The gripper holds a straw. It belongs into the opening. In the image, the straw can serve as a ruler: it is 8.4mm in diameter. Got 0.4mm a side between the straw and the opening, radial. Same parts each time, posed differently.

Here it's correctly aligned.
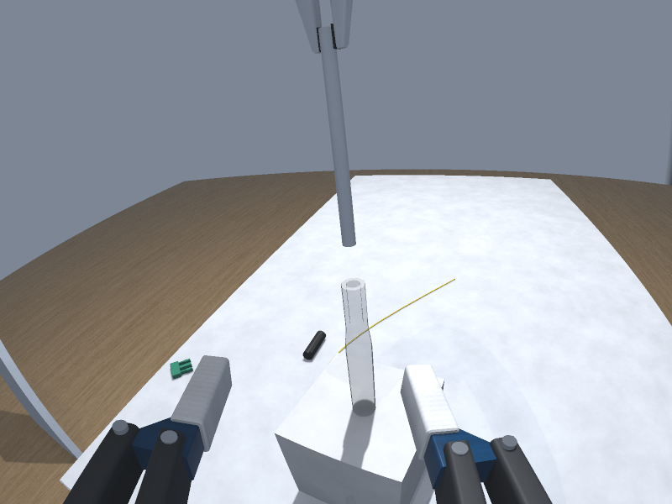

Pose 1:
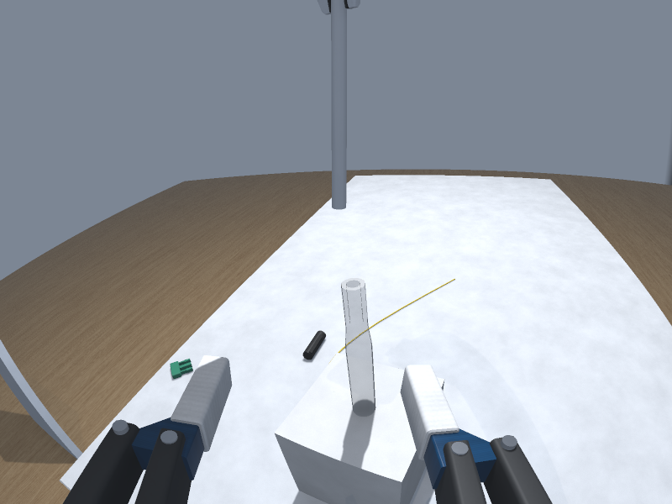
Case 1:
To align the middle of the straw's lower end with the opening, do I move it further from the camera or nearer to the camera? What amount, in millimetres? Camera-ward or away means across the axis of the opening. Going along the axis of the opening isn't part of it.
2.5 mm nearer
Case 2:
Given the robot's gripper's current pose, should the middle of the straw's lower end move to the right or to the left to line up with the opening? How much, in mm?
3.7 mm right
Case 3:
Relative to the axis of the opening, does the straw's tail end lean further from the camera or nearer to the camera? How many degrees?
1 deg nearer
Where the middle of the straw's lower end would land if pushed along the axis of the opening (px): [347, 282]
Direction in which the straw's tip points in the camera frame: [0.00, 0.90, 0.44]
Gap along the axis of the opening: 51.2 mm
